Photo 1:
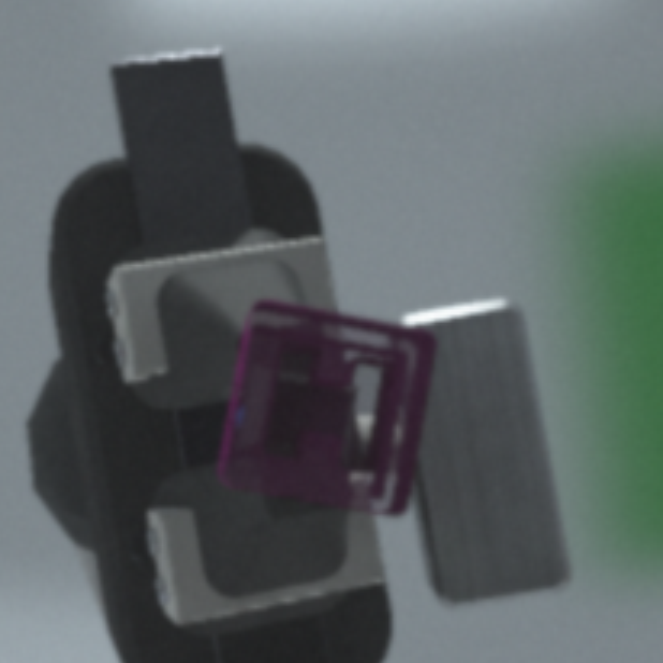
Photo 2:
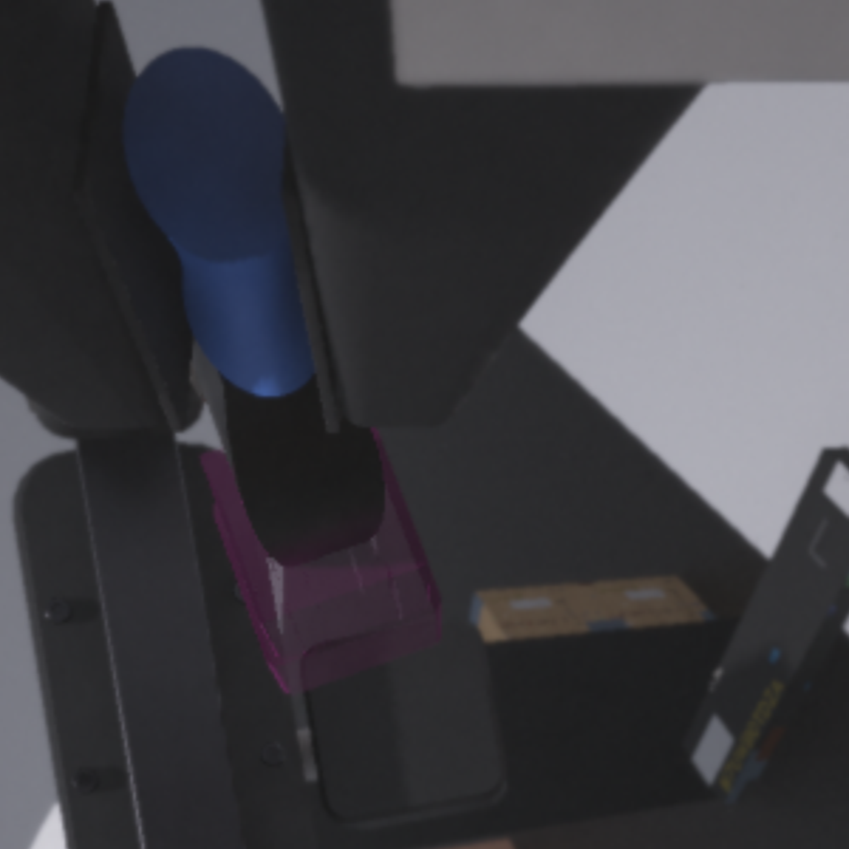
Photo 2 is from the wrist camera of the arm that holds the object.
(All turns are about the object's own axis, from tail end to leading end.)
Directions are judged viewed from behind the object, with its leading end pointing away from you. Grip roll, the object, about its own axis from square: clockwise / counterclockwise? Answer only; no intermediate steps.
counterclockwise
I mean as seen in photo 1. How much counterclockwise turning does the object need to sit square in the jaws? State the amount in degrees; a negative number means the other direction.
20.6
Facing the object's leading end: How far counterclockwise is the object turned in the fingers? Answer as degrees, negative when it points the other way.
-20.6
